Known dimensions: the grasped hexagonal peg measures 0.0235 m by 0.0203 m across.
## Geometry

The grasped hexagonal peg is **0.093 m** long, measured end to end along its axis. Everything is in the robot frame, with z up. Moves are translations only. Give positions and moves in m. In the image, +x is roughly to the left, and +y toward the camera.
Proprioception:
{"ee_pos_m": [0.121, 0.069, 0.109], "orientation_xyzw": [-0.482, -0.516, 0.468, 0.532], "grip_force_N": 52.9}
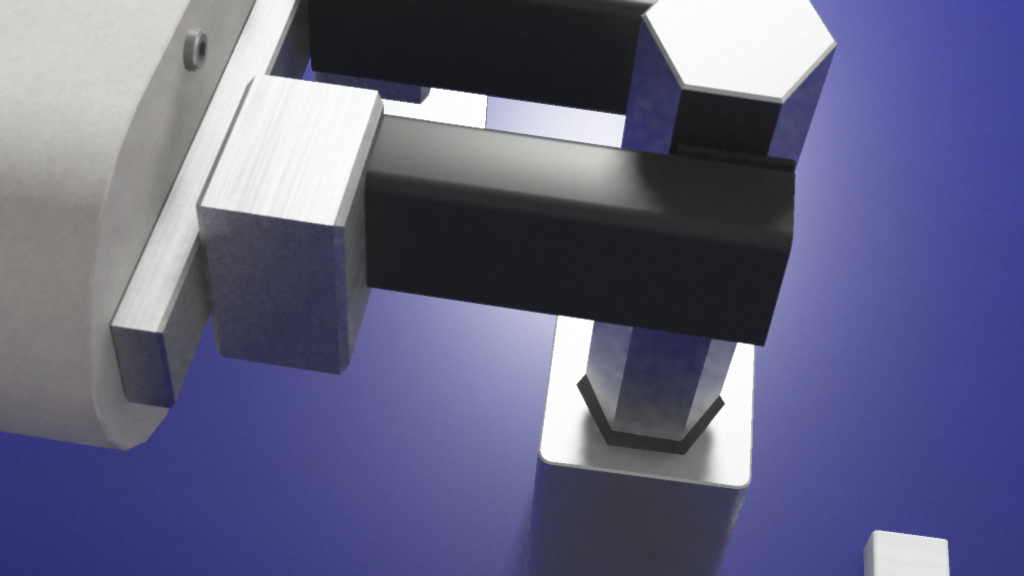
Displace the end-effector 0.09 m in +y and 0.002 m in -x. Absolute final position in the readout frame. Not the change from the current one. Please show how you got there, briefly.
Now at [0.121, 0.069, 0.109]
Move by [-0.002, 0.090, 0.000]
x: 0.121 - 0.002 = 0.119
y: 0.069 + 0.090 = 0.159
z: 0.109 + 0.000 = 0.109
So: [0.119, 0.159, 0.109]

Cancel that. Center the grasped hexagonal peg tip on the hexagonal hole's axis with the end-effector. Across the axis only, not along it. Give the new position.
[0.121, 0.069, 0.109]
